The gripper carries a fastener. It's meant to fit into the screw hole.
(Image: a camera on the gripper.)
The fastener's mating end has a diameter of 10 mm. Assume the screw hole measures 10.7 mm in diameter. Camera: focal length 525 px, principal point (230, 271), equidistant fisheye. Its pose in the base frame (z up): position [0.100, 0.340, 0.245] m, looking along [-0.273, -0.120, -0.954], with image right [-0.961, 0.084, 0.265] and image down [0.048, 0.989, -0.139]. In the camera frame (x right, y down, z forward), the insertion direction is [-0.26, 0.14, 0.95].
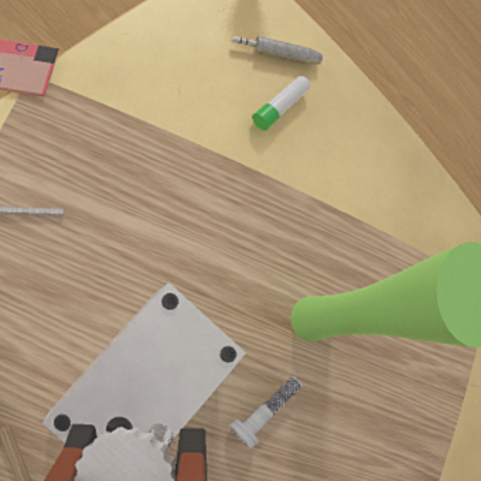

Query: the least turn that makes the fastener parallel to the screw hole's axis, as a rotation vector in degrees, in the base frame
[-1, -15, 0]

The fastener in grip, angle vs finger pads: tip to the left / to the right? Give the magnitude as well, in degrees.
0°

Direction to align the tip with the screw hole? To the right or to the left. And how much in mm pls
12.6 mm left

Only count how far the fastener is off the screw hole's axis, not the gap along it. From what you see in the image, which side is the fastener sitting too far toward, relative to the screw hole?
The right

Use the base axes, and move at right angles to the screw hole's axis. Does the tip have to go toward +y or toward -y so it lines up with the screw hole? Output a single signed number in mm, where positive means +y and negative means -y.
0.0

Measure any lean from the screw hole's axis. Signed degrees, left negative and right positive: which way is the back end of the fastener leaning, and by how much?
-15°

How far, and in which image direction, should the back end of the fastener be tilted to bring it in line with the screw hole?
15° to the right

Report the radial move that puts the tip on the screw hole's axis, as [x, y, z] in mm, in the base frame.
[12.7, 0.0, 0.0]

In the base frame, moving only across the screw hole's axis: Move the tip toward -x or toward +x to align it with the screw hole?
+x

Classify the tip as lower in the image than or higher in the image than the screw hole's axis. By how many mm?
1.1 mm higher

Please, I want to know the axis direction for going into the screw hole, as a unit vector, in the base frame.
[0.00, 0.00, -1.00]

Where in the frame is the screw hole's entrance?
(119, 429)

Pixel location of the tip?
(159, 436)

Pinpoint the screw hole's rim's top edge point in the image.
(119, 416)

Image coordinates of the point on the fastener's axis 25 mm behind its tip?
(148, 451)

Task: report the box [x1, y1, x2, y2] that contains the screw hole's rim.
[105, 416, 133, 443]

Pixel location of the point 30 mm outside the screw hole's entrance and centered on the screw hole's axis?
(124, 444)

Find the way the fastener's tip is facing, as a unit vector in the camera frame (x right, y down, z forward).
[0.00, 0.14, 0.99]

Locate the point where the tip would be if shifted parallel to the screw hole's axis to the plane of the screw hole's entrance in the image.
(151, 427)
